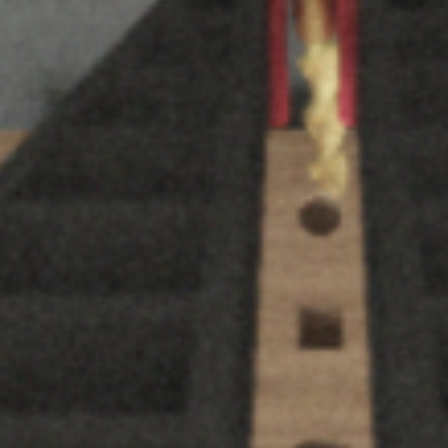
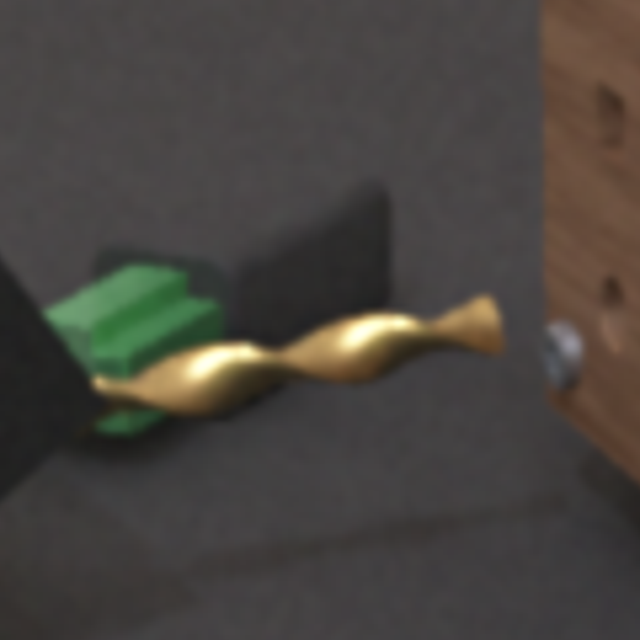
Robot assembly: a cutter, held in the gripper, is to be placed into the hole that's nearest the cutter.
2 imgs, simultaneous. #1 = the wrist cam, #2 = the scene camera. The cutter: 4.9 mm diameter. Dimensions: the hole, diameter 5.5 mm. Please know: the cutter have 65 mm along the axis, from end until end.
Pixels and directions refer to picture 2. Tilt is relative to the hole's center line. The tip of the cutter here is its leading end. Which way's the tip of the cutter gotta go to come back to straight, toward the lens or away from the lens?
Toward

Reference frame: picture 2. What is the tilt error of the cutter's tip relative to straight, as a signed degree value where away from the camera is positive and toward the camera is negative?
+2°

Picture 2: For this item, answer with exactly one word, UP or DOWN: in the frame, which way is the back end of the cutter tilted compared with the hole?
DOWN

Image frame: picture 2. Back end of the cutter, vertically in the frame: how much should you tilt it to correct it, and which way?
3°, up

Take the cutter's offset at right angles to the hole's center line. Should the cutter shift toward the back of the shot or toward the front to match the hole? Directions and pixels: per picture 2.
Toward the front
